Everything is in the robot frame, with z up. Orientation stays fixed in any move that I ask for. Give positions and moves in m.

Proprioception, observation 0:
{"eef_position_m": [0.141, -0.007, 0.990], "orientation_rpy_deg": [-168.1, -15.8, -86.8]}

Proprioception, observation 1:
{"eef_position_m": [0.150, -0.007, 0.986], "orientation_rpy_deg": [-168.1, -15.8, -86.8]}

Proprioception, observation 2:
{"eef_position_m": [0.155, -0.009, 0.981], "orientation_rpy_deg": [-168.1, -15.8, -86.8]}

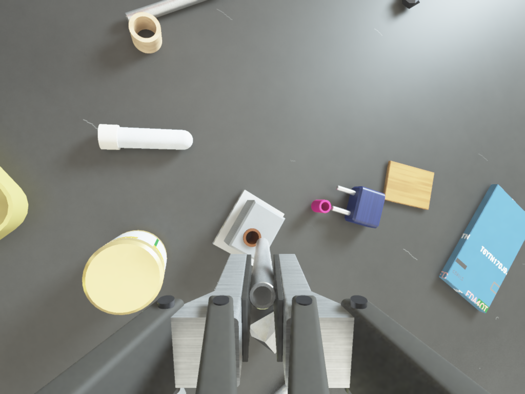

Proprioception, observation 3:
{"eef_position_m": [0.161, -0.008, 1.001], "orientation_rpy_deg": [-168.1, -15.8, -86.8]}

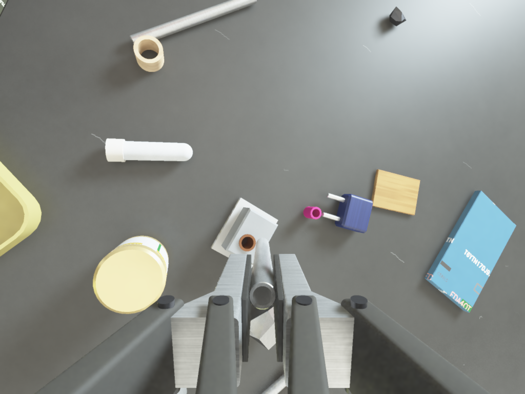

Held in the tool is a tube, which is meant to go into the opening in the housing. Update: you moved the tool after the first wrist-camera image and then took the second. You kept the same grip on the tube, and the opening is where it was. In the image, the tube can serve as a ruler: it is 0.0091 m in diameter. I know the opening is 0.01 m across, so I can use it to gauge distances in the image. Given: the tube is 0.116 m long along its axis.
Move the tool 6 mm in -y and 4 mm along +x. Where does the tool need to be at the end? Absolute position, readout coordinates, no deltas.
[0.165, -0.014, 1.001]

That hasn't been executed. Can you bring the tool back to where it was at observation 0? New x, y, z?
[0.141, -0.007, 0.990]

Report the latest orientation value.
[-168.1, -15.8, -86.8]
